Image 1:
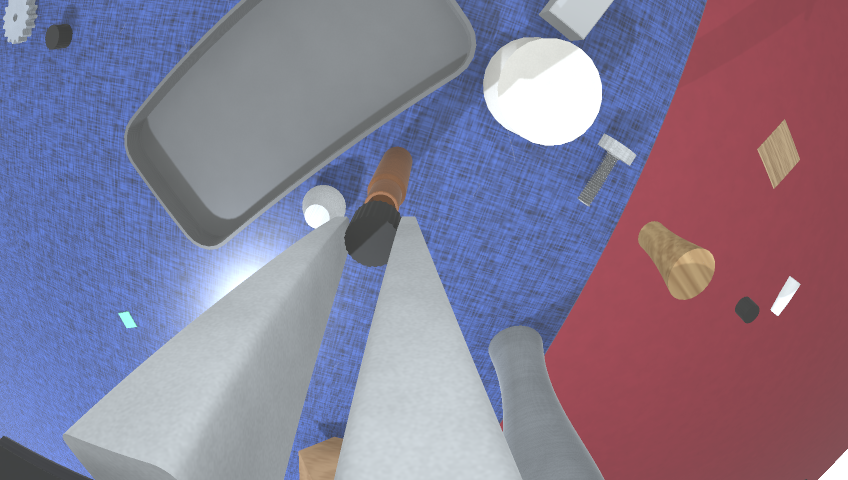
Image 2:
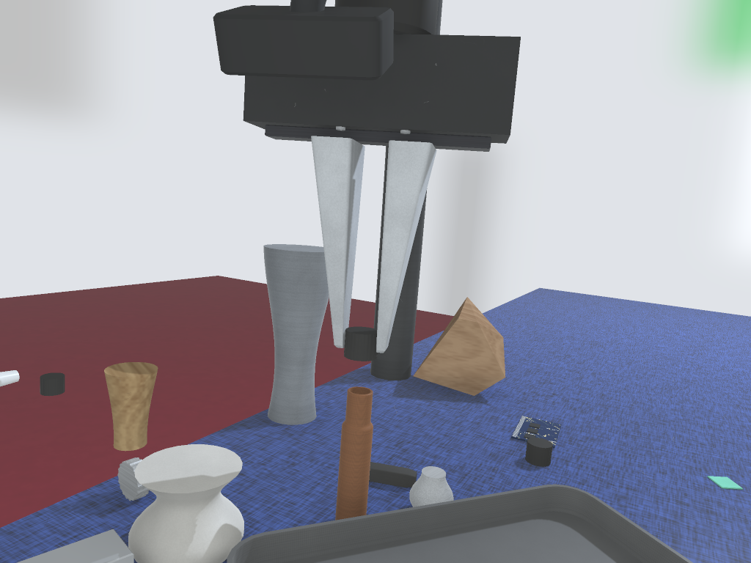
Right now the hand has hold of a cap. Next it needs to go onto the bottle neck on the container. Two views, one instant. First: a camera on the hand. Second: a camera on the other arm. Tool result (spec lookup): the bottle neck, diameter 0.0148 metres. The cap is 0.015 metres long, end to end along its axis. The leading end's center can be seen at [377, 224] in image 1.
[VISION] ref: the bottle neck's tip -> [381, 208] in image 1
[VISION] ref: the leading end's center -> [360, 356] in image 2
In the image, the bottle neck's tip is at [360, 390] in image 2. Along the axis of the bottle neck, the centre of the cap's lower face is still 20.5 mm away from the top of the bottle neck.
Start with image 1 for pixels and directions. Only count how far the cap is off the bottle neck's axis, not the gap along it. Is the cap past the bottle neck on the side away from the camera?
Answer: No

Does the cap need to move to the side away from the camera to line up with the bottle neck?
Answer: Yes
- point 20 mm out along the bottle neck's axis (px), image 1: [374, 226]
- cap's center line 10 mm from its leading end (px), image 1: [373, 235]
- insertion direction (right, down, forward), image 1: [0.00, -0.42, 0.91]
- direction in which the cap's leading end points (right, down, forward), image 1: [0.00, -0.42, 0.91]
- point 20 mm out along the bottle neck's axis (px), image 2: [362, 357]
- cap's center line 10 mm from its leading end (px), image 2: [361, 339]
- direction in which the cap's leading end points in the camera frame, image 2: [-0.08, 0.99, 0.14]
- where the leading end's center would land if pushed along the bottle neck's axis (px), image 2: [358, 391]
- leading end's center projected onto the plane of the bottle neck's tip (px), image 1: [383, 205]
